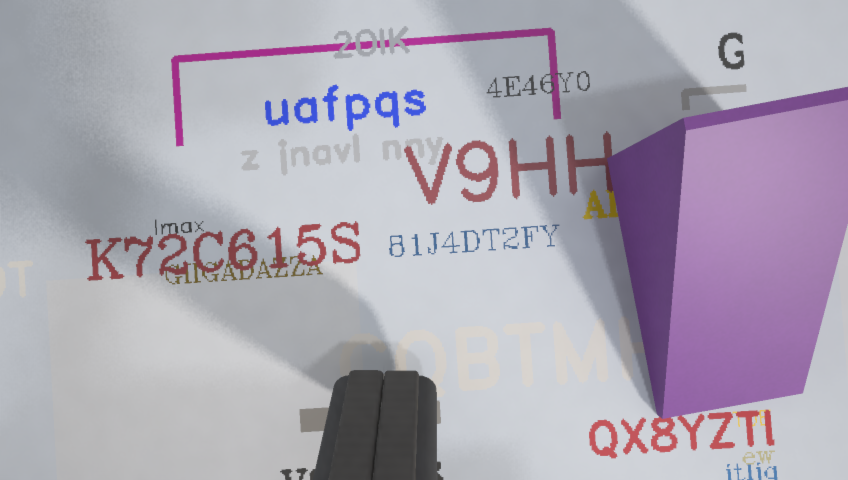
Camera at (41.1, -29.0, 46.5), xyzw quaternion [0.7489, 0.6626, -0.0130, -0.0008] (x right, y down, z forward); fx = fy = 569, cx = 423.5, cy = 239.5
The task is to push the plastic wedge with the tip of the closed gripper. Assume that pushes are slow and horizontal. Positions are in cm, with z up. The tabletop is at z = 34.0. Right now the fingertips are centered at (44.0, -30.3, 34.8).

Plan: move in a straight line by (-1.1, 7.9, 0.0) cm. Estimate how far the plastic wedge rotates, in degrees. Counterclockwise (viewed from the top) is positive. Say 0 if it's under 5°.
59

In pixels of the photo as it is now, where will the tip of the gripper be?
(769, 300)
